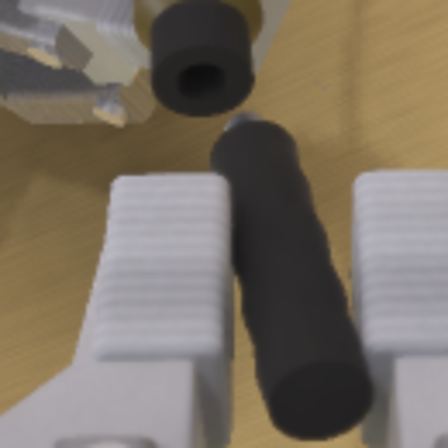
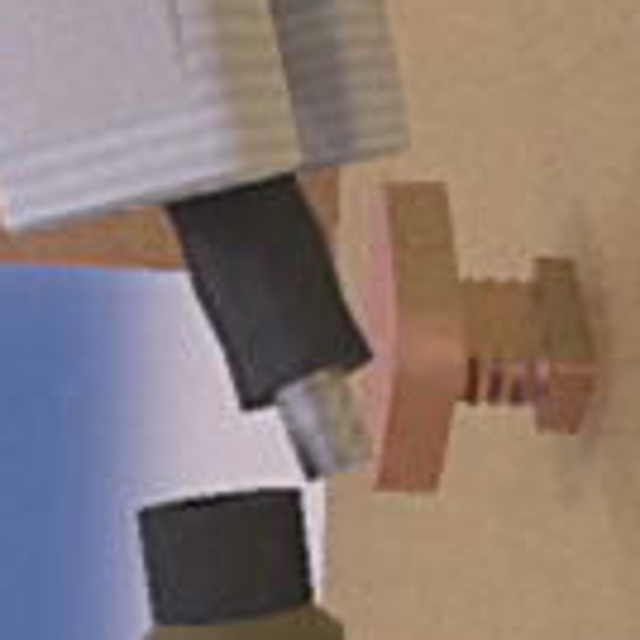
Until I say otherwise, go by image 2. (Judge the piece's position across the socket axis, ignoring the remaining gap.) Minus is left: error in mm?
7.3 mm
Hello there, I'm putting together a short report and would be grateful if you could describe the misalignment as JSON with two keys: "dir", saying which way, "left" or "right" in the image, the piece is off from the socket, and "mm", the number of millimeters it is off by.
{"dir": "right", "mm": 7.3}
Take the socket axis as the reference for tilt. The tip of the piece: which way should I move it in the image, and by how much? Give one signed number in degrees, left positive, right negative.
14°
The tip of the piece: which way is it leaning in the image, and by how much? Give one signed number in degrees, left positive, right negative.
-14°
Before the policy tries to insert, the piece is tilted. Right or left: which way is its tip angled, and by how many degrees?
Right, 14 degrees
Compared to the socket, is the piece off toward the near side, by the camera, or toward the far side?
Toward the far side, 0.9 mm.
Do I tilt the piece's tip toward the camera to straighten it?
No.
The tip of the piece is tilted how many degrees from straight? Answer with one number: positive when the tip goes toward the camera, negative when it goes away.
+12°
